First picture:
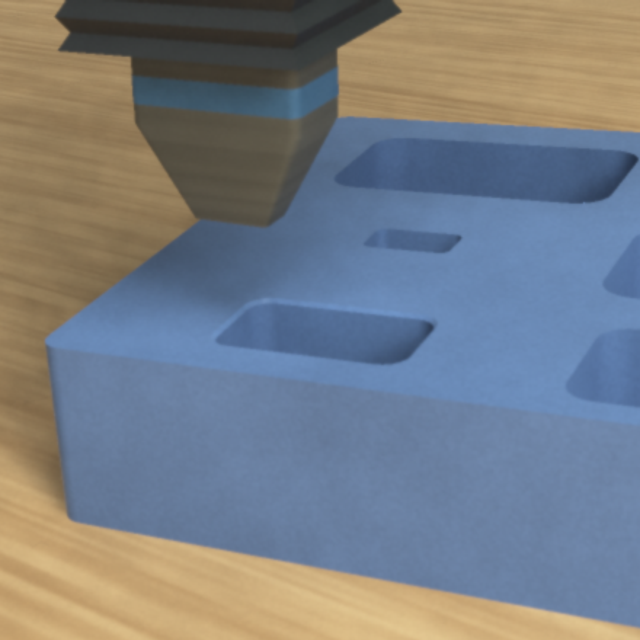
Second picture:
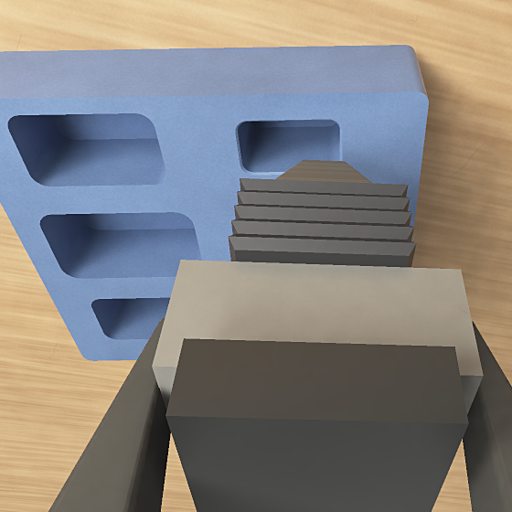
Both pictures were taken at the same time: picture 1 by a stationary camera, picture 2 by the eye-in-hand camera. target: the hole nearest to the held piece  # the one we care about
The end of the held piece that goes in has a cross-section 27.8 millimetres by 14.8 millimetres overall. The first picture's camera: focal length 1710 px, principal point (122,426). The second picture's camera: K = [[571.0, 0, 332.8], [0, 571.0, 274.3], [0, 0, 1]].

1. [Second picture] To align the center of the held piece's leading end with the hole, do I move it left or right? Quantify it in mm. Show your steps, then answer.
Leading end at (323,170), hole at (290,148)
Gap along the axis ≈ 19.9 mm
Pushed straight in, it lands at (323,132)
Its miss has a component of 32.9 px right
Scale that way ≈ 3.21 px/mm
Offset = 32.9 / 3.21 = 10.2 mm
Final answer: 10.2 mm left
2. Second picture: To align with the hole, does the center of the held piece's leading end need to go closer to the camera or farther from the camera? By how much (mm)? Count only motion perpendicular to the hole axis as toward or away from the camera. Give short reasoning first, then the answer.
The second picture: leading end at (323,170), hole at (290,148)
The first picture: leading end at (239,216), hole at (323,329)
Let g be the gap along the axis, d the offset away from the second picture's camera, and s the offset to the right in the second picture
s ≈ 10.2 mm
In the second picture it looks 5.3 mm out along the axis: 0.54 g + 0.84 d - 0.04 s = 5.3
In the first picture it looks 18.0 mm out along the axis: 0.92 g + 0.35 d + 0.18 s = 18.0
Solving: g = 19.8 mm, d = -6.0 mm
Final answer: 6.0 mm farther
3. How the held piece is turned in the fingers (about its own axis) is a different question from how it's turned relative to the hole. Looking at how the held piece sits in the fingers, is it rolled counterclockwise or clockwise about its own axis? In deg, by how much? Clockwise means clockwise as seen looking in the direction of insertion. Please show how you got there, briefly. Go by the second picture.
Across its leading end, its midline runs from (301,169) to (345,171)
Square in the fingers, that would run from (301,169) to (345,171)
So it's rolled about 0°
Final answer: 0 degrees
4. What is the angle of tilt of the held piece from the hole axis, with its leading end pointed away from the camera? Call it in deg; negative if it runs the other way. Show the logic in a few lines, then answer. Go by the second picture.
If it were straight, the held piece would be seen about 35° from end-on
It's seen about 36° from end-on
Its back end leans 36 - 35 = 1° farther from the camera, so its leading end points closer to the camera
Final answer: -1
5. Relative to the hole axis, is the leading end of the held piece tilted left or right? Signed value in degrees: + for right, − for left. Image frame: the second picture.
1
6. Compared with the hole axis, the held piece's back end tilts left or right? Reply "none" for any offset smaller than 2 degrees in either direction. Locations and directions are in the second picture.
none
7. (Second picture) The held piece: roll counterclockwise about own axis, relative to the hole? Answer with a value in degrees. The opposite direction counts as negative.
-3
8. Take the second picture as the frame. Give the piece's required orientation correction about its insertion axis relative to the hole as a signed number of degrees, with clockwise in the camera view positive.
-3°
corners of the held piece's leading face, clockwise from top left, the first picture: (193,218), (214,204), (286,214), (266,228)
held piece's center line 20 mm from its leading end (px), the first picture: (234,87)
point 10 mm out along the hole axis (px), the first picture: (320,270)
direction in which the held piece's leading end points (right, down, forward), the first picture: [0.07, 0.90, 0.44]
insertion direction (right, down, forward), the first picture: [0.09, 0.89, 0.44]
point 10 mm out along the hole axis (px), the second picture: (288,166)
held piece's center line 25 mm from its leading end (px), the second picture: (322,228)
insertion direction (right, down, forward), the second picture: [-0.02, -0.71, 0.70]
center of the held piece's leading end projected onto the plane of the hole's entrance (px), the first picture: (248,335)
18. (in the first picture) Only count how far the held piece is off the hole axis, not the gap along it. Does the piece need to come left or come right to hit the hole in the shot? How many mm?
Right, 11.9 mm
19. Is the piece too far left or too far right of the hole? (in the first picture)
left
